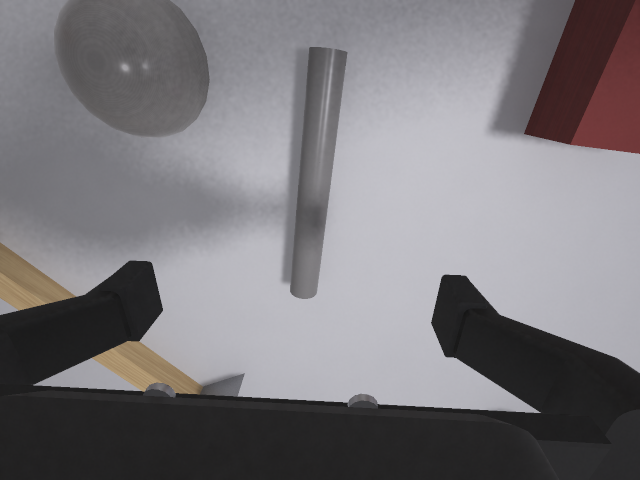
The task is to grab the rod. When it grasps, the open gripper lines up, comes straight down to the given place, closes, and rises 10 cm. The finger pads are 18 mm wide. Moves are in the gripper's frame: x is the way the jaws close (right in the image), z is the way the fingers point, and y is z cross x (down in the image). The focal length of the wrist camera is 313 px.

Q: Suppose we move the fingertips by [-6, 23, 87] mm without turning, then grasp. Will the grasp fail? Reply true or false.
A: false

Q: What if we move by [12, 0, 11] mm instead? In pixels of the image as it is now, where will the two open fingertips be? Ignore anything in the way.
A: [205, 271] and [459, 282]

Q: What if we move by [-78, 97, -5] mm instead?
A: [28, 458] and [228, 470]

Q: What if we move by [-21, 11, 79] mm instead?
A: [195, 225] and [355, 232]

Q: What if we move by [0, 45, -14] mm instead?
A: [163, 413] and [423, 428]

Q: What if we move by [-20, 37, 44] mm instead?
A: [177, 297] and [358, 305]

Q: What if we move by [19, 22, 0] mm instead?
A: [222, 339] and [477, 352]

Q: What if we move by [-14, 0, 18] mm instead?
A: [147, 259] and [385, 269]

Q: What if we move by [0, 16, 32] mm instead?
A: [200, 277] and [408, 287]
